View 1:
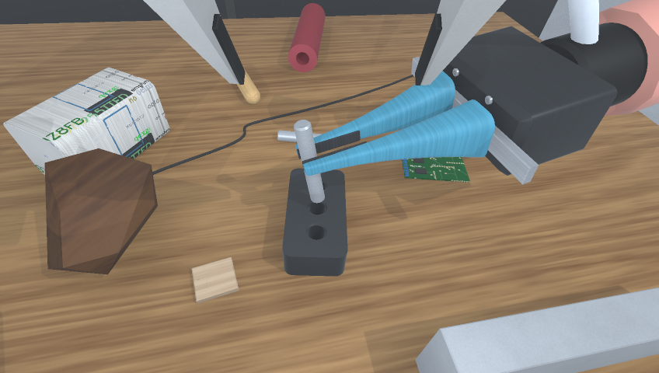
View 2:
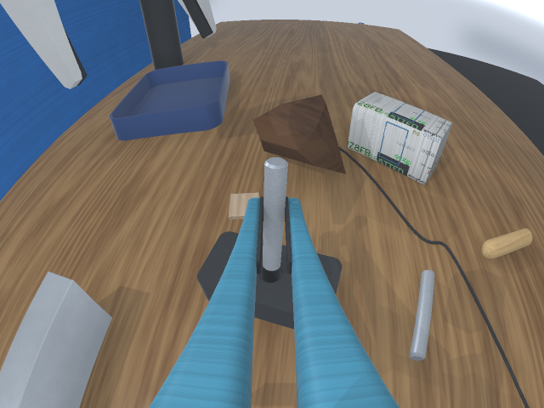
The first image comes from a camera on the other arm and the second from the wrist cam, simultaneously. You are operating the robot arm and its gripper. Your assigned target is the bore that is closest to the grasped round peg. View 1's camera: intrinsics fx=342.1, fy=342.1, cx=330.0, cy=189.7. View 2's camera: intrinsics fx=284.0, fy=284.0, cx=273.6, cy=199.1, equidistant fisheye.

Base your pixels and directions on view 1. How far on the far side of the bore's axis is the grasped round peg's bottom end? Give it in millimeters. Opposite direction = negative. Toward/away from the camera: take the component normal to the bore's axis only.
0.8
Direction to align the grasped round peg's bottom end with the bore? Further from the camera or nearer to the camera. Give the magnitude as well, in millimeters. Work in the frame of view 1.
0.8 mm nearer
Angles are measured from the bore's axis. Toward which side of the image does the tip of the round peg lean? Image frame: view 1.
Right
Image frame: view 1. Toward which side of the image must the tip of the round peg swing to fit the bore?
Left
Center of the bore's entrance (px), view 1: [317, 207]
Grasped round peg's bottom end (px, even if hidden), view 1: [317, 198]
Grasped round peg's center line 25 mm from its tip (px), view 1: [312, 172]
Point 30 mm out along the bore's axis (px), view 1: [318, 177]
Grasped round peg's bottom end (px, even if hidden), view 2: [271, 265]
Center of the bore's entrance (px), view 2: [270, 273]
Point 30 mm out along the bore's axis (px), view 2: [268, 241]
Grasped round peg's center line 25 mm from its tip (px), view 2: [273, 231]
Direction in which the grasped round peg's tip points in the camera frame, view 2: [-0.04, 0.82, 0.57]
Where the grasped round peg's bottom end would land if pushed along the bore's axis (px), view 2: [271, 273]
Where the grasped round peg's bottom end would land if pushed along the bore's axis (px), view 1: [317, 206]
